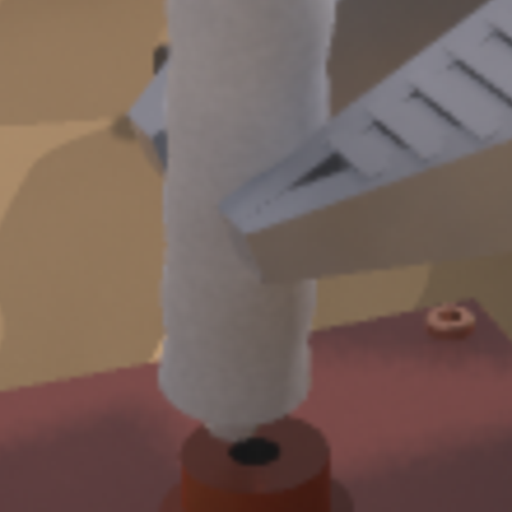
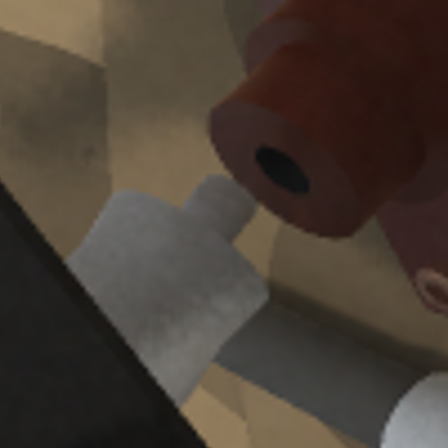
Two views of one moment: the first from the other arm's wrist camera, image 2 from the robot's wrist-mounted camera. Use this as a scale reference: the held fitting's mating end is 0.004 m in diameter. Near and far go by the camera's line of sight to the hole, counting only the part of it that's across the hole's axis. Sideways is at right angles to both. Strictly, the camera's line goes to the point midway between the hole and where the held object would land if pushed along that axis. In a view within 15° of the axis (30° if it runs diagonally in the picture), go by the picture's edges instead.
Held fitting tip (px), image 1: [232, 425]
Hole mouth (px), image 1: [254, 451]
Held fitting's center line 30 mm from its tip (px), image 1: [246, 106]
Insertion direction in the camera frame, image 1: [0.06, 0.90, 0.42]
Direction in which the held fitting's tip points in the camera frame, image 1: [0.00, 0.84, 0.54]
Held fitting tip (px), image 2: [232, 192]
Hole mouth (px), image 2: [282, 170]
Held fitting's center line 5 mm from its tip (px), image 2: [187, 248]
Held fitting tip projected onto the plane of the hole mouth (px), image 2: [261, 165]
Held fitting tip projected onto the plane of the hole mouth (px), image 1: [233, 455]
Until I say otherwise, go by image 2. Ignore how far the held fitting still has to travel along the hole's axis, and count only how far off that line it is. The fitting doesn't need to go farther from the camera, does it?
No, it doesn't.
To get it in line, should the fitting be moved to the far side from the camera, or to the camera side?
To the camera side, 1.4 mm.
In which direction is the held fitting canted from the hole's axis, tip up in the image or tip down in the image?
Up
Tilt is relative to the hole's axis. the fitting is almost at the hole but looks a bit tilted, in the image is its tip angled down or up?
its tip is angled up.
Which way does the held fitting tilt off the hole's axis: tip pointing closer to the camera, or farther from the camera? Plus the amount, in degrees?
Closer, 4 degrees
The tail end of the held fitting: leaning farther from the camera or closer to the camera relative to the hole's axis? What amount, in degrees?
Farther, 4 degrees
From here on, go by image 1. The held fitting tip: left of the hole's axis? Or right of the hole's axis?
Left
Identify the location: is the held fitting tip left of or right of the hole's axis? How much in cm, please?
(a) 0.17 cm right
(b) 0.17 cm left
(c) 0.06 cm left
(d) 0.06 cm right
b
